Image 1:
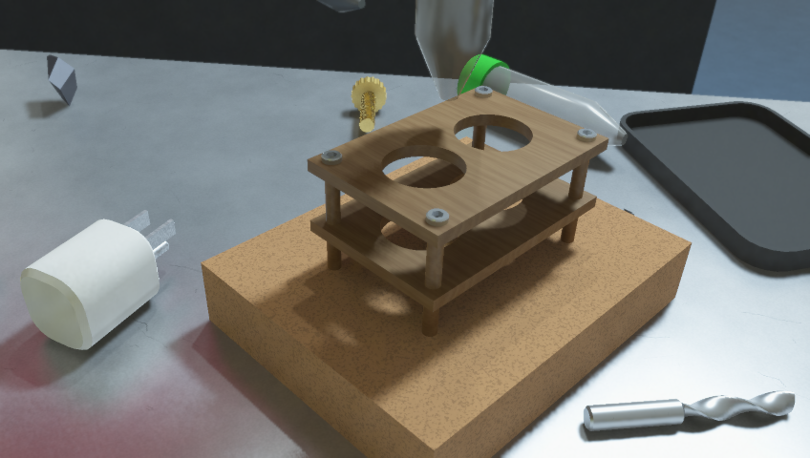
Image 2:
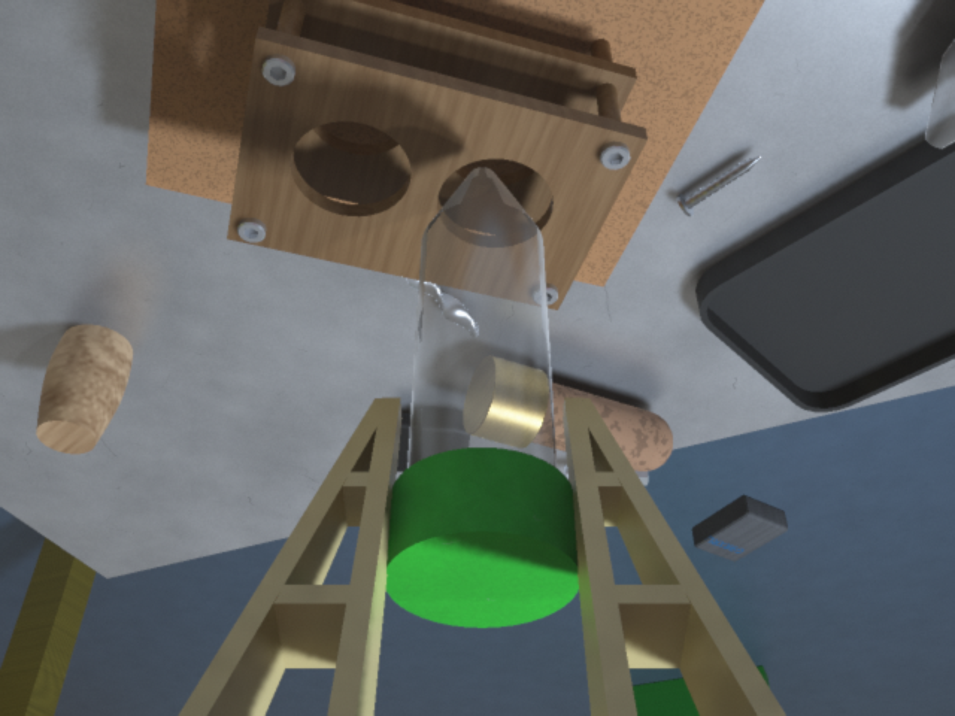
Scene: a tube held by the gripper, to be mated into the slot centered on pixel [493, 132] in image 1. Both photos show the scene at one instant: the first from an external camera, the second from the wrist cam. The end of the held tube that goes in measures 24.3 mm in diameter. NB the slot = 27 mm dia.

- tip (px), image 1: (448, 97)
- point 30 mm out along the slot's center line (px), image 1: (502, 48)
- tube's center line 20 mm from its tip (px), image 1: (452, 40)
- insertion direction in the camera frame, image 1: [-0.03, 0.82, 0.58]
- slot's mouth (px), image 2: (495, 205)
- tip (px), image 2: (482, 178)
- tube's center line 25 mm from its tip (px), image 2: (482, 259)
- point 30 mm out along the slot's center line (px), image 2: (495, 298)
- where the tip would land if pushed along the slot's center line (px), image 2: (482, 149)
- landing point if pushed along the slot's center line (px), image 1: (446, 124)

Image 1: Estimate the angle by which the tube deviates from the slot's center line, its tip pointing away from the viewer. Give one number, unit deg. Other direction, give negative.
-1

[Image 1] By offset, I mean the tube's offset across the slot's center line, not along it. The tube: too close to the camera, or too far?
Too far

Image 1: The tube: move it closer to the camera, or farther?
Closer

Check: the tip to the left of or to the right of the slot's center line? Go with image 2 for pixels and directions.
left
